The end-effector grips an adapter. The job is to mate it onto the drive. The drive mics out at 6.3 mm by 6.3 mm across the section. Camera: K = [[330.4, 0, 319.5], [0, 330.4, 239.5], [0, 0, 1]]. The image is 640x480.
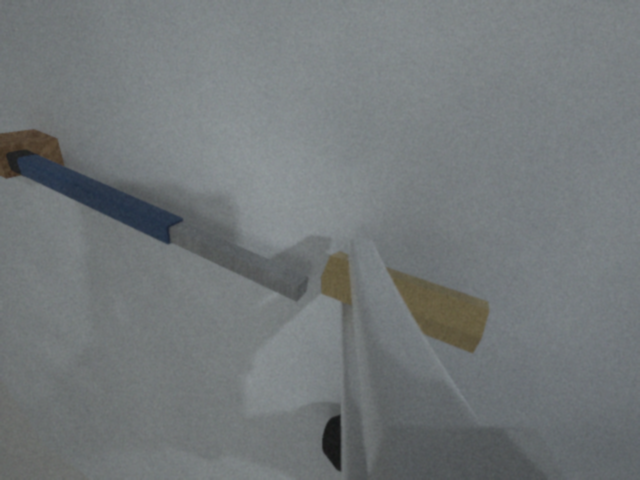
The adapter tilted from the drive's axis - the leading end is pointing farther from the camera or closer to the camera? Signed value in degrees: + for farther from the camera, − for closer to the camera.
+2

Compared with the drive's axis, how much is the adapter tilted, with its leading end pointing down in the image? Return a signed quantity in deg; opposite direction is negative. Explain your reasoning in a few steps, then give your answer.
Leading end at [329, 271]
30 mm back along its center line: [437, 311]
If it were straight, that would be at [435, 316]
The difference has a component of 5.5 px up in the image
At about 3.99 px/mm, that's 5.5 / 3.99 = 1.4 mm
Its back end leans asin(1.4 / 30) = 3° that way, so its leading end points down in the image
Final answer: +3

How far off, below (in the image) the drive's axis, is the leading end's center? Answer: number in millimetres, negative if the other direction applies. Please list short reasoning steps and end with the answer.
Leading end at [329, 271], drive at [303, 289]
Gap along the axis ≈ 7.6 mm
Pushed straight on, it lands at [305, 261]
Its miss has a component of 26.4 px up in the image
Scale that way ≈ 3.37 px/mm
Offset = 26.4 / 3.37 = 7.8 mm
Final answer: -7.8

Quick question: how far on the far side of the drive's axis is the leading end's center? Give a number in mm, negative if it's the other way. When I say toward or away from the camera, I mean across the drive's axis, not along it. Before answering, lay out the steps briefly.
Leading end at [329, 271], drive at [303, 289]
Gap along the axis ≈ 7.6 mm
Pushed straight on, it lands at [305, 261]
Its miss has a component of 9.0 px closer to the camera
Scale that way ≈ 1.05 px/mm
Offset = 9.0 / 1.05 = 8.6 mm
Final answer: -8.6

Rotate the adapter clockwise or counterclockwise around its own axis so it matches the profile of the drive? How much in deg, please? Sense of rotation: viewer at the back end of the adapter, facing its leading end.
Clockwise, 14 deg

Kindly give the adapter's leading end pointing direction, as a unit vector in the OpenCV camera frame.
[-0.89, -0.30, 0.35]

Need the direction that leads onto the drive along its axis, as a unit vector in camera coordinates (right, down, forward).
[-0.88, -0.35, 0.31]
